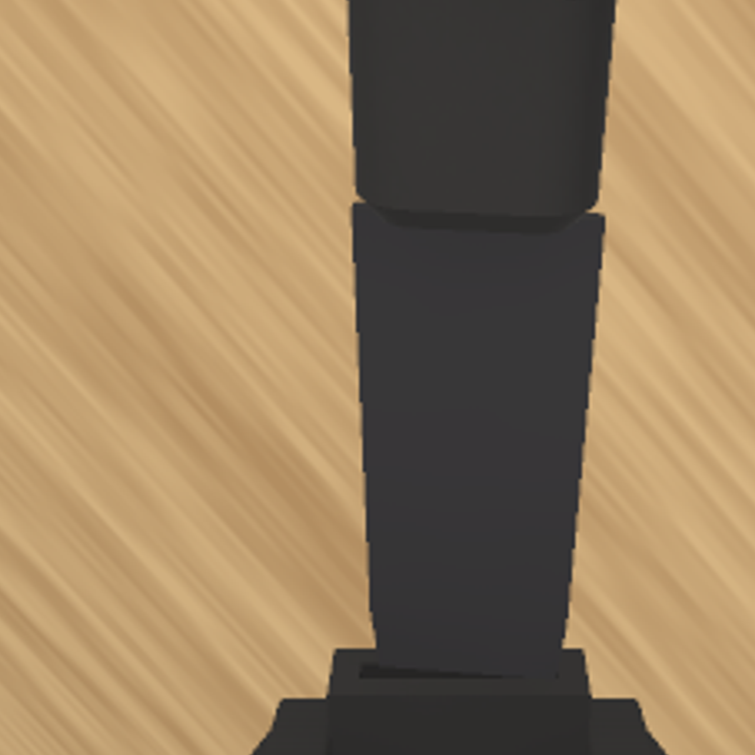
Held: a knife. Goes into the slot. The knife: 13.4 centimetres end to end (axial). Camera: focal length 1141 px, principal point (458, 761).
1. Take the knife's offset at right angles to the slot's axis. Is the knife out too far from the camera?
No
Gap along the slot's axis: 2.3 mm
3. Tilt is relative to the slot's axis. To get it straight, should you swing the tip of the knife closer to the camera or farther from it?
closer
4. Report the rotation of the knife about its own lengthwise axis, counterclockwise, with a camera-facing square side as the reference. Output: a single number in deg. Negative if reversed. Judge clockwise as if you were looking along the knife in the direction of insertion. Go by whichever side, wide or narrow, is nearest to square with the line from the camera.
-5
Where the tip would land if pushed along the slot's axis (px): (467, 687)
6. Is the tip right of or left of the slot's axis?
Right
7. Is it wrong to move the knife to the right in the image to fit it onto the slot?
Yes
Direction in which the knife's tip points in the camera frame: [-0.01, 0.74, 0.68]
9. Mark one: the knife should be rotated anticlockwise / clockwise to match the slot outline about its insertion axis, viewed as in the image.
anticlockwise
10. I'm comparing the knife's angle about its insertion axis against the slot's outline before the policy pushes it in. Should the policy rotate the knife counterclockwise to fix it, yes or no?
Yes.
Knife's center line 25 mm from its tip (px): (471, 476)
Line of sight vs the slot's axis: 57°
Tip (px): (467, 671)
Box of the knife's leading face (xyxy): [380, 662, 555, 680]
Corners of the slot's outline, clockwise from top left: (361, 663), (556, 663), (558, 678), (359, 678)
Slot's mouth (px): (458, 671)
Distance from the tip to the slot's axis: 3.8 mm
